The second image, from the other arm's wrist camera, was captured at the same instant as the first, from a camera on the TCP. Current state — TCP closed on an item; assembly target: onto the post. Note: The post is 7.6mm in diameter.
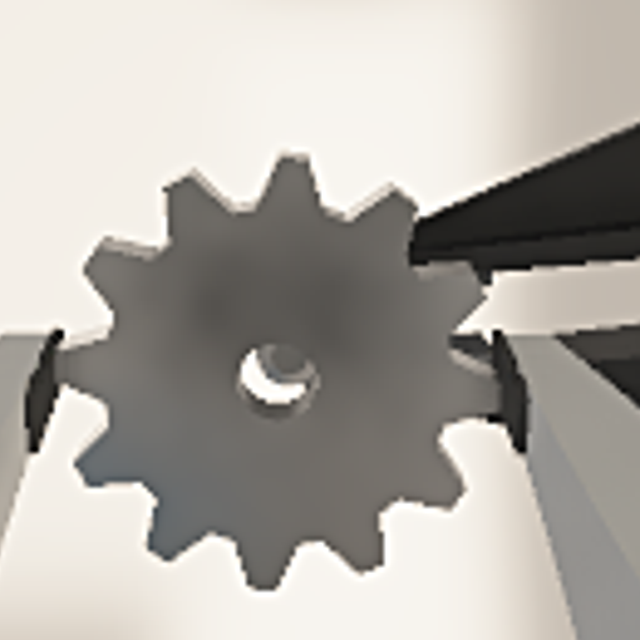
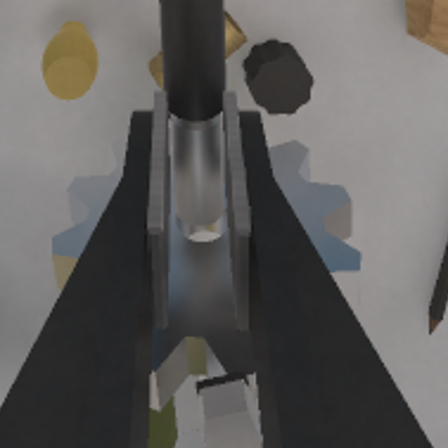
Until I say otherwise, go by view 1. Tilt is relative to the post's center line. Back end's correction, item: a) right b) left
a

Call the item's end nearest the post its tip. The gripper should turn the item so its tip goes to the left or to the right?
So the tip goes to the left.

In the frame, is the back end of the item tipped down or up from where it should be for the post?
down

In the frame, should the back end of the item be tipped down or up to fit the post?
up
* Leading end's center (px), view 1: (277, 365)
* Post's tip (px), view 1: (289, 357)
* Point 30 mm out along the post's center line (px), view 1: (309, 418)
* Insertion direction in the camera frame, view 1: [-0.07, -0.19, 0.98]
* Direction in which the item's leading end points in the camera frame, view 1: [-0.01, -0.23, 0.97]
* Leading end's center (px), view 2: (202, 218)
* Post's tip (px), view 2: (199, 216)
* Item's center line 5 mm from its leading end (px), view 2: (204, 242)
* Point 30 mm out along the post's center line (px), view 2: (205, 362)
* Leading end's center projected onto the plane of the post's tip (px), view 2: (202, 208)
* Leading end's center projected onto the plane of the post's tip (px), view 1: (277, 362)

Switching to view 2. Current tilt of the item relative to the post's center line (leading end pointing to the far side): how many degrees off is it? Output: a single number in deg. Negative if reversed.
-4

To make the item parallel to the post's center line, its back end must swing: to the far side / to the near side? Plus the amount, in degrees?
Near side, 4°
